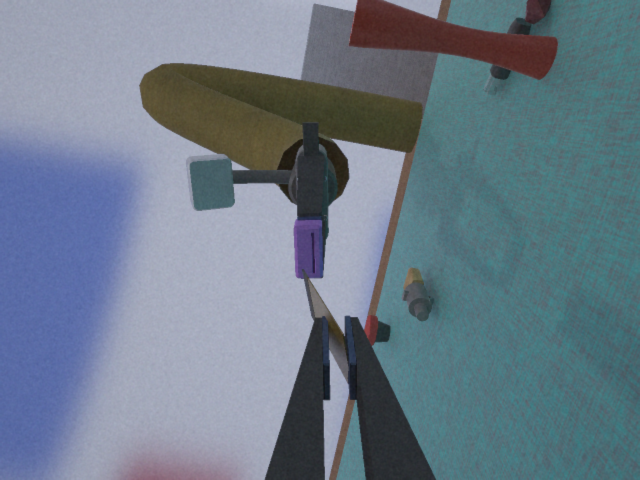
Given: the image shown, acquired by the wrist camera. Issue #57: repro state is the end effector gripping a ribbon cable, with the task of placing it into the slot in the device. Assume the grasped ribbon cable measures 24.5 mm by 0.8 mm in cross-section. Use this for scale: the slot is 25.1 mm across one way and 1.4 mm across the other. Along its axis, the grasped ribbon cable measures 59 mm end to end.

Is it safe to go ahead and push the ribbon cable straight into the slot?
No. Tilt the ribbon cable's rear end 14.9° to the left, pivoting on its tip. Roll it 8.8° clockwise, as seen from its rear end. Move the ribbon cable 2.2 mm to the right and 1.8 mm further from the camera. Then push it straight in.
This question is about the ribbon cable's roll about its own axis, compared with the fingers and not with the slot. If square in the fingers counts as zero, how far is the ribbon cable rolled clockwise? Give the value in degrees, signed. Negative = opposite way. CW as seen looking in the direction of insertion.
-8.9
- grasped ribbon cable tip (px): (307, 293)
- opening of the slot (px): (313, 253)
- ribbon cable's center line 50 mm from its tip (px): (340, 350)
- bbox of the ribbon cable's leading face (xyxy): [301, 269, 312, 315]
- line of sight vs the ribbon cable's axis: 28.2°
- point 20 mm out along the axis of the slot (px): (313, 266)
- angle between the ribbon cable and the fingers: 14.9°
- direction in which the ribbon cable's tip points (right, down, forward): [-0.26, -0.30, 0.92]
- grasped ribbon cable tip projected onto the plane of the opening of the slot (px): (309, 250)
